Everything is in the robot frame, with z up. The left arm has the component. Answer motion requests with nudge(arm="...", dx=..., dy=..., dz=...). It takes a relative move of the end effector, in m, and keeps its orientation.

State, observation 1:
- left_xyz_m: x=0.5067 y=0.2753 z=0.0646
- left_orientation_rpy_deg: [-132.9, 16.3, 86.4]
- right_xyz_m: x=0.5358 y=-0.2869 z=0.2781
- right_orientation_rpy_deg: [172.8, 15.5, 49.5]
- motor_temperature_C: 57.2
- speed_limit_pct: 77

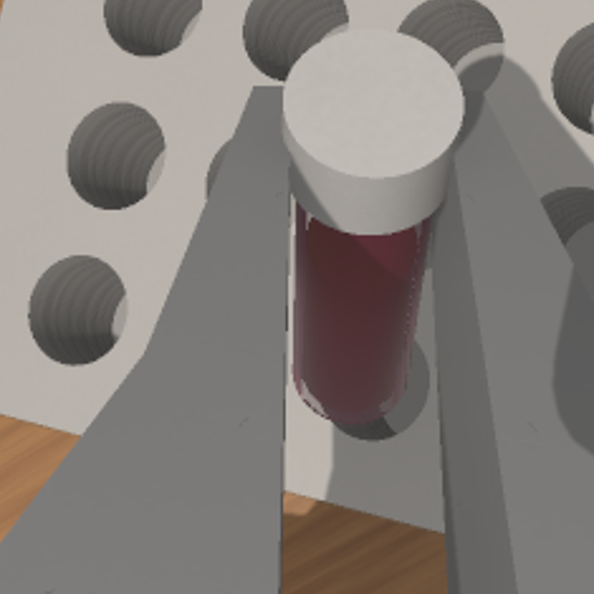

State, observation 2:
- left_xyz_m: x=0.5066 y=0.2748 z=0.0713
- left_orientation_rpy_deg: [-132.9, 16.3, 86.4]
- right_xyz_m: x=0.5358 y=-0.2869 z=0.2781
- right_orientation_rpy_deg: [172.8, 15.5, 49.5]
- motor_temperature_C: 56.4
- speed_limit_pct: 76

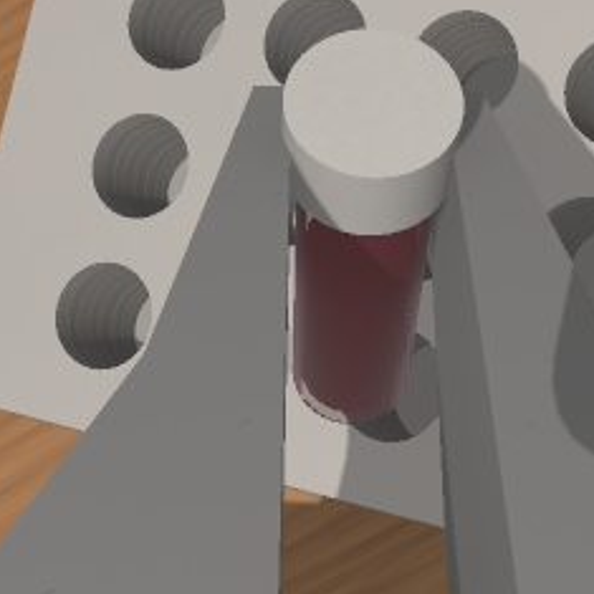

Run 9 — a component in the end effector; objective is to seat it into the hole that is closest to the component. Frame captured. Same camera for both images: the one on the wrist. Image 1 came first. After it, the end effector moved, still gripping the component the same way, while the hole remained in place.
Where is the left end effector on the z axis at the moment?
0.0713 m
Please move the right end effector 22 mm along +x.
nudge(arm="right", dx=0.0220, dy=0.0000, dz=0.0000)
